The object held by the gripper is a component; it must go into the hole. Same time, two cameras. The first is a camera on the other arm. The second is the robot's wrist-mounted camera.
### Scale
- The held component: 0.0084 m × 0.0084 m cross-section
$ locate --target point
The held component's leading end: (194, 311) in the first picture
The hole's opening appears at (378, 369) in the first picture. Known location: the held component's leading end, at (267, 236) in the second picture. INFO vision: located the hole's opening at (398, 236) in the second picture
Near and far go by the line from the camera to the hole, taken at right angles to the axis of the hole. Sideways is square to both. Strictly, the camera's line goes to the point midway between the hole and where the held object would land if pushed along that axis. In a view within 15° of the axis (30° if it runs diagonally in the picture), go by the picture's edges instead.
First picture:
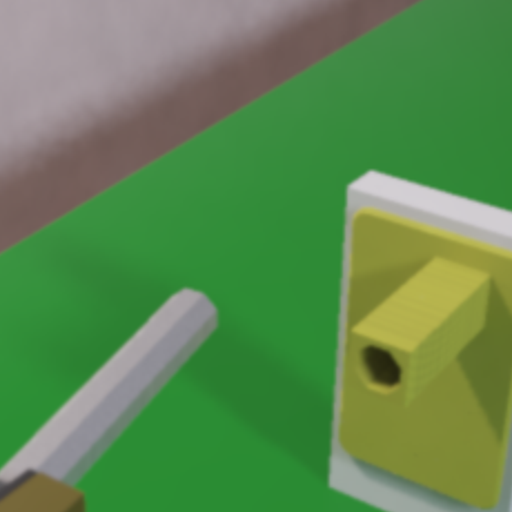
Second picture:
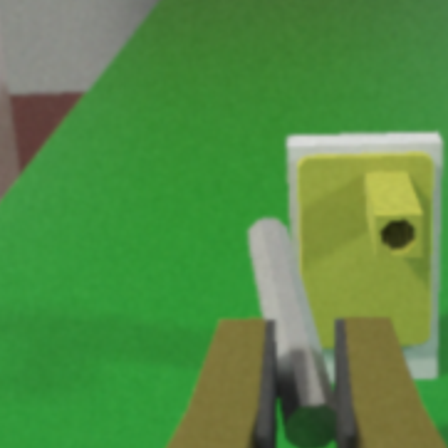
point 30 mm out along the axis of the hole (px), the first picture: (279, 462)
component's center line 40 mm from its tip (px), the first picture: (60, 454)
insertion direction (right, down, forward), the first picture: [0.50, -0.41, 0.76]
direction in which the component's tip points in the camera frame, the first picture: [0.38, -0.50, 0.78]
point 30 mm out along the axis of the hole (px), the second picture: (414, 293)
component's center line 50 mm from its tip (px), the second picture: (298, 365)
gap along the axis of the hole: 9.9 mm
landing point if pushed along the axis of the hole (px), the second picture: (269, 219)
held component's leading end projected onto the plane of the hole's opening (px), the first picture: (228, 287)
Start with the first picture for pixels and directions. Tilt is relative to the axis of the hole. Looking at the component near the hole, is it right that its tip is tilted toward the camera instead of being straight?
No
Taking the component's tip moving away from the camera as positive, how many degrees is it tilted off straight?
3°
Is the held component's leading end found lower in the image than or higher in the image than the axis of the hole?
higher
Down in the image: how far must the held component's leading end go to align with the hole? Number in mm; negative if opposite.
27.1
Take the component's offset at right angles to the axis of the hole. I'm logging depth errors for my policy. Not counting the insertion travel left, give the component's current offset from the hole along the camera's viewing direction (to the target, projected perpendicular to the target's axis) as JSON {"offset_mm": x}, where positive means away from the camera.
{"offset_mm": 15.4}
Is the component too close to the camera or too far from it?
Too far
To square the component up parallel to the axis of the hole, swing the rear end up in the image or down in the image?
up
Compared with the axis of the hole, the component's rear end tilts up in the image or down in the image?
down
